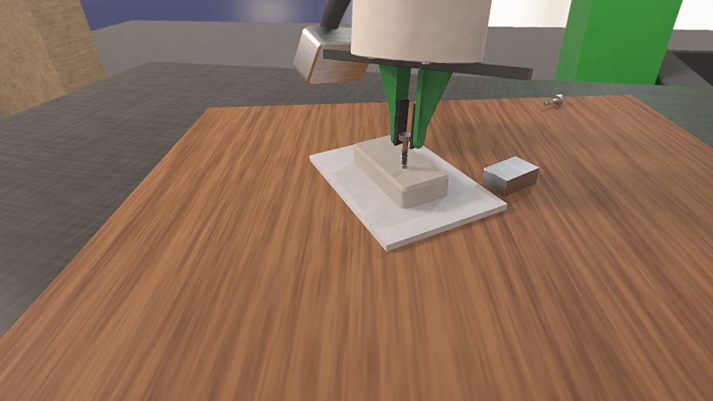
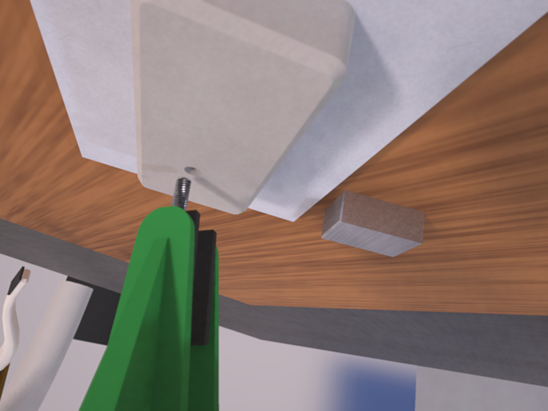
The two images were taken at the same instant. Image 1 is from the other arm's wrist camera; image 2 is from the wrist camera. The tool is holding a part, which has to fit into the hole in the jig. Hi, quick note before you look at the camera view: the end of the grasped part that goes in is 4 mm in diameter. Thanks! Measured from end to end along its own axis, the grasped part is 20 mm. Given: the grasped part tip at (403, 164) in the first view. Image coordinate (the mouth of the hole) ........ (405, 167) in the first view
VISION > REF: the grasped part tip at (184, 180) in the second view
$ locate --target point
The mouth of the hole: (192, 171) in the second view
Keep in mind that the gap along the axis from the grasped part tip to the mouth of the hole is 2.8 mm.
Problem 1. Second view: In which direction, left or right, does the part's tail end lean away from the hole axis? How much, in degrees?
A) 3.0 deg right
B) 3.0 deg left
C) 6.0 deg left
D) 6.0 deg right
D
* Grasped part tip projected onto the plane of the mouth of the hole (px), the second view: (187, 171)
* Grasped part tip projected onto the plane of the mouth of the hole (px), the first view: (403, 168)
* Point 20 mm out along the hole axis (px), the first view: (405, 138)
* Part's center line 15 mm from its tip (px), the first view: (405, 142)

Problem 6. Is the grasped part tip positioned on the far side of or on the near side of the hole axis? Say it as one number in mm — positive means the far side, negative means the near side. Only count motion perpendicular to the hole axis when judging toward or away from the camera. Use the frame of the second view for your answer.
+0.9
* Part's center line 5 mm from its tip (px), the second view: (180, 197)
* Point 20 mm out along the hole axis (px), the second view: (169, 243)
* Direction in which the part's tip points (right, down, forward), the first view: [-0.03, 0.89, 0.45]

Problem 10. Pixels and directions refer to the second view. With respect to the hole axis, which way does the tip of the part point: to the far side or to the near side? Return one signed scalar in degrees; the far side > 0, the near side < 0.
+4.1

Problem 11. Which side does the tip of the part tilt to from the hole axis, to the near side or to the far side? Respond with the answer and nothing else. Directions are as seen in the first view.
Near side

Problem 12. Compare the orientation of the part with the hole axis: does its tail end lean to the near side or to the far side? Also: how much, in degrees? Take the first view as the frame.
6.5 deg to the far side
